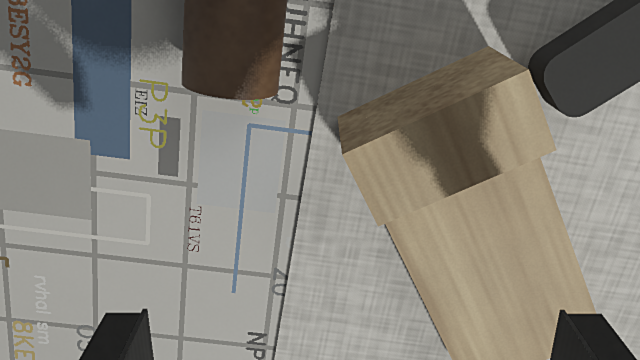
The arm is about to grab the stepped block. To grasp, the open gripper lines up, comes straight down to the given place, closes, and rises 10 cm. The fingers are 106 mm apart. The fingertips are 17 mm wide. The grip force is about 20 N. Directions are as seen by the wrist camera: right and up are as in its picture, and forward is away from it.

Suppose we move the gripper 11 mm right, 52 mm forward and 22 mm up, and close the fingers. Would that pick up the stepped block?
No.
